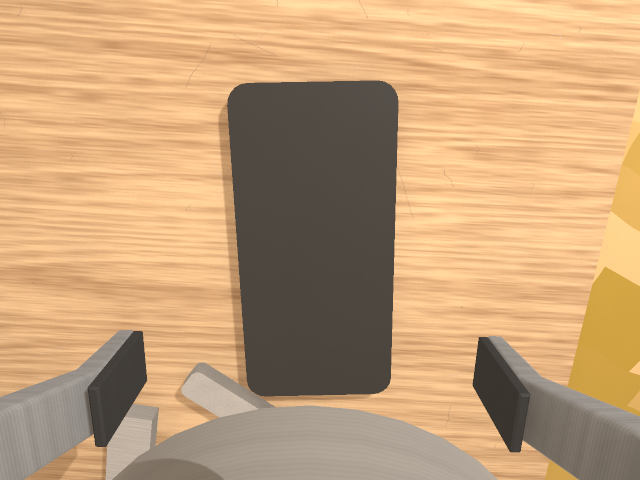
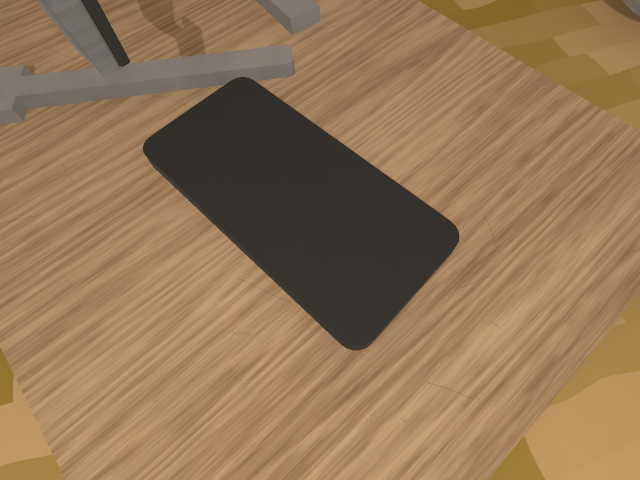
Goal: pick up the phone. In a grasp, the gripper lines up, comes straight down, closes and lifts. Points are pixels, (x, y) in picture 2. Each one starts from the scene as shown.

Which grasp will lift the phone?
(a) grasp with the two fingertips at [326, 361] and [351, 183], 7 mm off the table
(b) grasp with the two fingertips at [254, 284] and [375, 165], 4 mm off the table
(b)

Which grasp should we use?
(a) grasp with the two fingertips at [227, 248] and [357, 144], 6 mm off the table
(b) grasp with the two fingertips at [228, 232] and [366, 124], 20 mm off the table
(a)

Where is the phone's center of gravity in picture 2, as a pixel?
[290, 191]

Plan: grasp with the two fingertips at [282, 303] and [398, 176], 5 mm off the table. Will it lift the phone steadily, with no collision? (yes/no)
yes

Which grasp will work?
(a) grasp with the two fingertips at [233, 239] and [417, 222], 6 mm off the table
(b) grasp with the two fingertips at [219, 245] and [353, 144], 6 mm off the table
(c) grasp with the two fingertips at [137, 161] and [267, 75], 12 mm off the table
(b)

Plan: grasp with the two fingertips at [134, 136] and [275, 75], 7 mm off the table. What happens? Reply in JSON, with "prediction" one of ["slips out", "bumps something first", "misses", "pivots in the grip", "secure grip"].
{"prediction": "bumps something first"}
